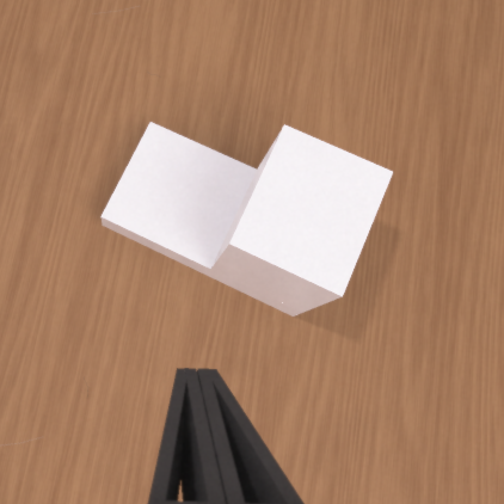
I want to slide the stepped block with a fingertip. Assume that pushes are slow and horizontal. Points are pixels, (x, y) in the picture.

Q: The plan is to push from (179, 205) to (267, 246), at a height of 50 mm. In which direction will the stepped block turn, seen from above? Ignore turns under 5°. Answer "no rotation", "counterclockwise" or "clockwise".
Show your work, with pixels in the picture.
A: In the picture, it goes mostly right.
The center of mass is at (261, 221). Projected to the push's height, it's at (272, 207).
The push's line passes below the center of mass.
Pushing right, below the center of mass, turns it counterclockwise.
Answer: counterclockwise
